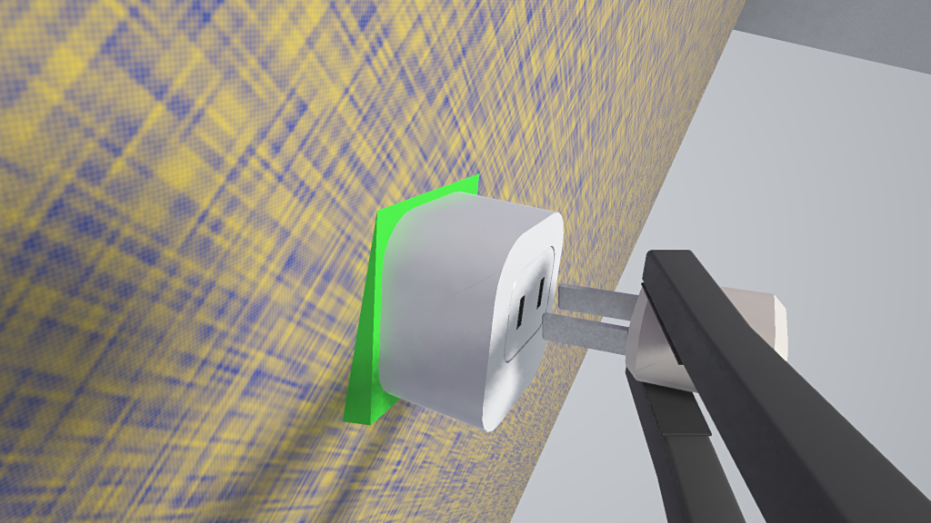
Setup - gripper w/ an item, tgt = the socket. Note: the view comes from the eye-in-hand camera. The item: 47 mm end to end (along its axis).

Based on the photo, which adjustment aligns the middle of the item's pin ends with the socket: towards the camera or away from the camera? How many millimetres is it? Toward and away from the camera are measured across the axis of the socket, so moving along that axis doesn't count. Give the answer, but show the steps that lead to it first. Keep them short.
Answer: Tip at [551, 310], socket at [531, 302]
Gap along the axis ≈ 4.6 mm
Pushed straight in, it lands at [532, 304]
Its miss has a component of 1.8 px away from the camera
Scale that way ≈ 1.21 px/mm
Offset = 1.8 / 1.21 = 1.5 mm
Final answer: 1.5 mm towards

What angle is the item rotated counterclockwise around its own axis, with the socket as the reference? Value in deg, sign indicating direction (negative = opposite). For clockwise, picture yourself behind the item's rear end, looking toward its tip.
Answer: +11

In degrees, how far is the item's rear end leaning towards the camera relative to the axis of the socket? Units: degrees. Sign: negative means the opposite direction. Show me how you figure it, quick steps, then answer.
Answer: If it were straight, the item would be seen about 76° from end-on
It's seen about 76° from end-on
Its rear end leans 76 - 76 = 0°
Final answer: 0

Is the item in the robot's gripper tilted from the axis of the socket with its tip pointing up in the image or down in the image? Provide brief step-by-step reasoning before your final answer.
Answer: Tip at [551, 310]
30 mm back along its center line: [690, 334]
If it were straight, that would be at [687, 348]
The difference has a component of 14.5 px up in the image
At about 4.81 px/mm, that's 14.5 / 4.81 = 3.0 mm
Its rear end leans asin(3.0 / 30) = 6° that way, so its tip points down in the image
Final answer: down

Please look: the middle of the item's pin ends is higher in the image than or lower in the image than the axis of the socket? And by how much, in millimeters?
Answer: 0.5 mm lower
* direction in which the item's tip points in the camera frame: [-0.91, -0.13, 0.38]
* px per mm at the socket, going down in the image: 4.4
